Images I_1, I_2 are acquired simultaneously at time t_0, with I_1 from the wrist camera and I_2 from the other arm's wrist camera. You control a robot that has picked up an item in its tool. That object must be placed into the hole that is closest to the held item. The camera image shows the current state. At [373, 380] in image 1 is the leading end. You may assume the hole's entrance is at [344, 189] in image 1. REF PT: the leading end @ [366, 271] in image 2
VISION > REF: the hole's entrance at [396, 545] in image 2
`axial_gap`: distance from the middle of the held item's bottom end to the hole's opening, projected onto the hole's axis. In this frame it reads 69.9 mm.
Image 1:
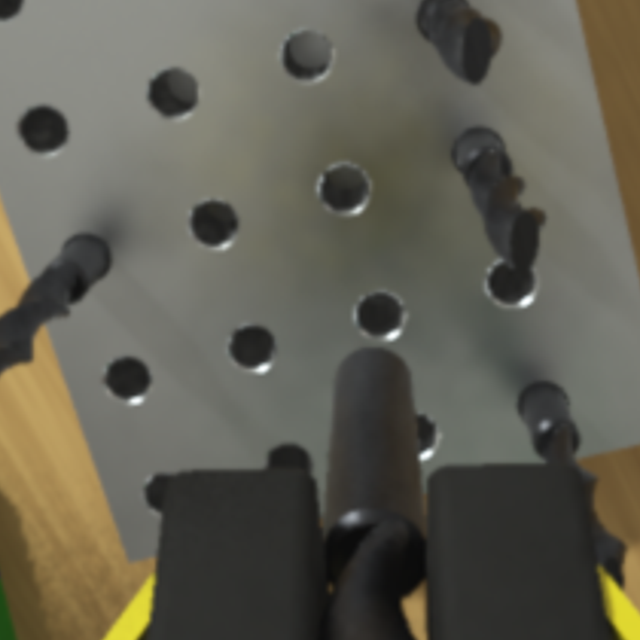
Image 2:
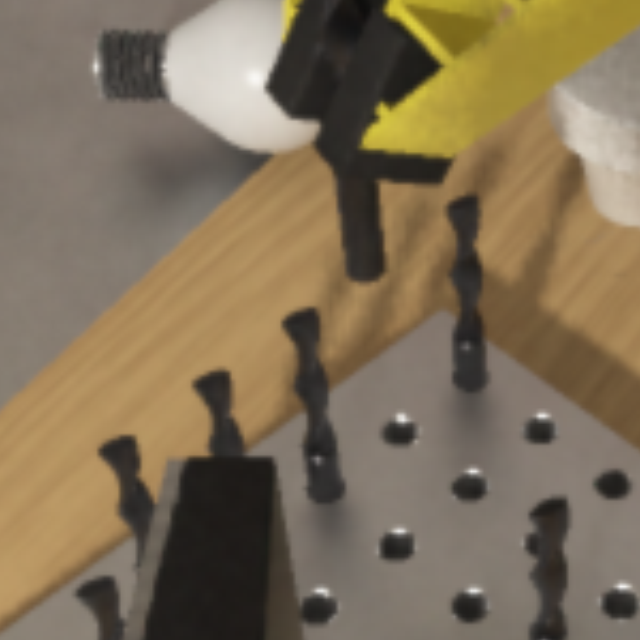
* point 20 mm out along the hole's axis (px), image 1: [341, 222]
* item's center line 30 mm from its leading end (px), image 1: [375, 570]
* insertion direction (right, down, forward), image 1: [0.05, -0.23, 0.97]
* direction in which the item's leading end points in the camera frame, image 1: [0.05, -0.23, 0.97]
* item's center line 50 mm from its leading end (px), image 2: [338, 15]
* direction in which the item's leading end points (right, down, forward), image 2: [-0.02, 0.60, 0.80]
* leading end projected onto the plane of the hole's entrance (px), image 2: [393, 528]
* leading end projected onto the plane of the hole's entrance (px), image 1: [371, 198]
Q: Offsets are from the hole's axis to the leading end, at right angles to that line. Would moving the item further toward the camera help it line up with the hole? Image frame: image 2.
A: Yes
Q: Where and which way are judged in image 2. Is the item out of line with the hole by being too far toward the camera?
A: No
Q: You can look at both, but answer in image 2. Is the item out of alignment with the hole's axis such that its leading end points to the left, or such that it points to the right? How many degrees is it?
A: 0°
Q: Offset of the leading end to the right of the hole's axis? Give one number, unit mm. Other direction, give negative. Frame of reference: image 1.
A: 3.9
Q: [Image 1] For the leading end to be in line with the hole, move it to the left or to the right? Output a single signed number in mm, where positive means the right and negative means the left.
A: -3.9
